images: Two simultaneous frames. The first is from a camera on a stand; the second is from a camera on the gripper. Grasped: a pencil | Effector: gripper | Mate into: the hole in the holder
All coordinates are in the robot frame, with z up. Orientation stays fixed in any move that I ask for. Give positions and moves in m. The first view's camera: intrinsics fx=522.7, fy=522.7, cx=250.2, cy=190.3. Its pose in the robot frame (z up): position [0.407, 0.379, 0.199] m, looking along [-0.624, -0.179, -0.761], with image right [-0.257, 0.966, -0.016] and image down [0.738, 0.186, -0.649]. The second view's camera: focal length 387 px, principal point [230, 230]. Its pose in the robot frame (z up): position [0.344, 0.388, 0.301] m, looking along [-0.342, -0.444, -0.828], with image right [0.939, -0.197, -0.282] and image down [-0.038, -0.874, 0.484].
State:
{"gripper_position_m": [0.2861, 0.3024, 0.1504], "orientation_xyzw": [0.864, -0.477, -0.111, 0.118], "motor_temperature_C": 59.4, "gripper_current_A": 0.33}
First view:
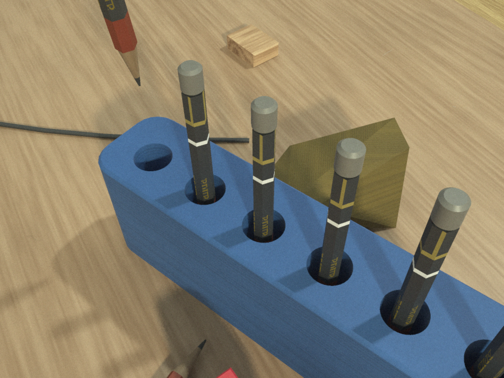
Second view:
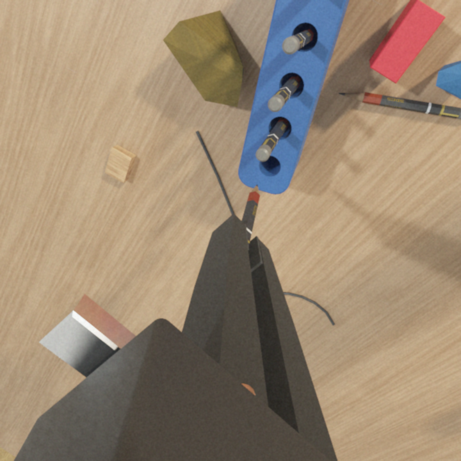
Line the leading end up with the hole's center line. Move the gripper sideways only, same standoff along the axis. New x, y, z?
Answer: [0.2871, 0.3020, 0.1504]

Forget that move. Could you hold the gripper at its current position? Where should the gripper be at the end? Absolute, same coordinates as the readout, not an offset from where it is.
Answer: [0.2861, 0.3024, 0.1504]

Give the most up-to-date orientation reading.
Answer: [0.864, -0.477, -0.111, 0.118]
